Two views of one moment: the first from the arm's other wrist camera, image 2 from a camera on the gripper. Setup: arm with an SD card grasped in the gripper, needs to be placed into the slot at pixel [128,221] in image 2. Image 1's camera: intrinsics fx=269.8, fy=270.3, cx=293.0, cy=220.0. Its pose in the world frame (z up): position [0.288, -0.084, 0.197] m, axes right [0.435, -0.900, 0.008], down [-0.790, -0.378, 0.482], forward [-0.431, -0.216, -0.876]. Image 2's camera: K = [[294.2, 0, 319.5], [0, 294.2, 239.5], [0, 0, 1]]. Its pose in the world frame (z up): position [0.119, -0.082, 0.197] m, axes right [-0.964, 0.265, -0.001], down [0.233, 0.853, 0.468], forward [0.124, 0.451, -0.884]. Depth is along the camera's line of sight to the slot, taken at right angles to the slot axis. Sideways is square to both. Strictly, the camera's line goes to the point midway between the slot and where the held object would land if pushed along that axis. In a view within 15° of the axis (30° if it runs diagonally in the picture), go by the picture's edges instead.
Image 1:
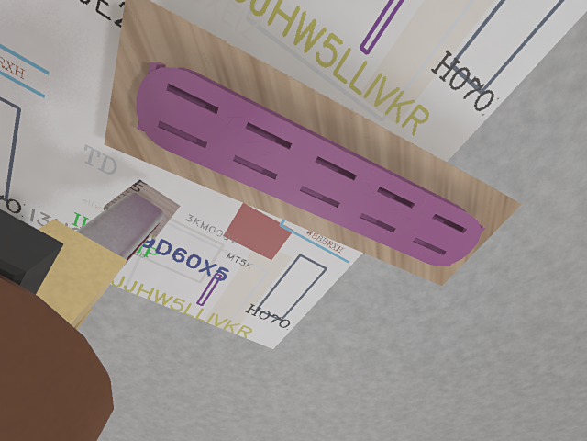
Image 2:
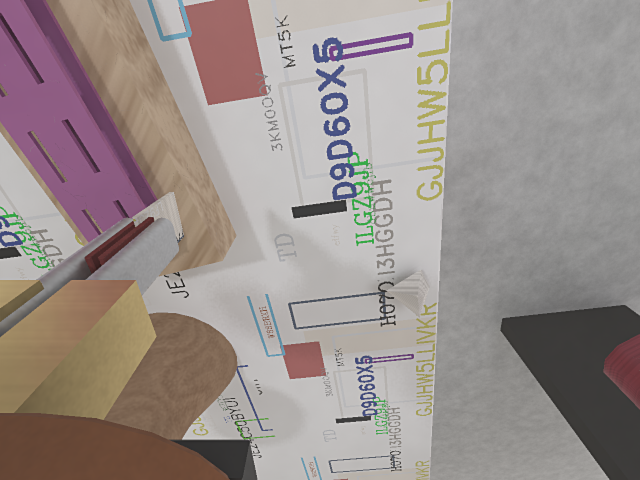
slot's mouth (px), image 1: (182, 134)
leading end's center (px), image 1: (159, 194)
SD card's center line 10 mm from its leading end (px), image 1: (151, 202)
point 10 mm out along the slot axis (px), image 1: (175, 139)
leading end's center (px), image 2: (177, 214)
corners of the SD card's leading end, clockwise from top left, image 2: (169, 191), (174, 191), (184, 236), (180, 236)
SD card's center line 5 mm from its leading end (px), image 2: (172, 218)
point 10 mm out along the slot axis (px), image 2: (117, 230)
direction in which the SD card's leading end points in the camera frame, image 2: [0.00, -0.45, 0.89]
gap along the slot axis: 9.3 mm
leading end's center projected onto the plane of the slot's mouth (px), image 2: (184, 208)
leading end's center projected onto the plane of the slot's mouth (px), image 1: (166, 187)

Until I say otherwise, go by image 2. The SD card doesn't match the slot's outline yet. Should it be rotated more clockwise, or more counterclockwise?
It should be rotated more counterclockwise.

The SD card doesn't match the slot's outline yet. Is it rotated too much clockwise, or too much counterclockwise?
It's rotated too much clockwise.

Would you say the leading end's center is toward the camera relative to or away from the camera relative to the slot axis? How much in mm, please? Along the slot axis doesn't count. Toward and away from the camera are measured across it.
toward, 30.9 mm
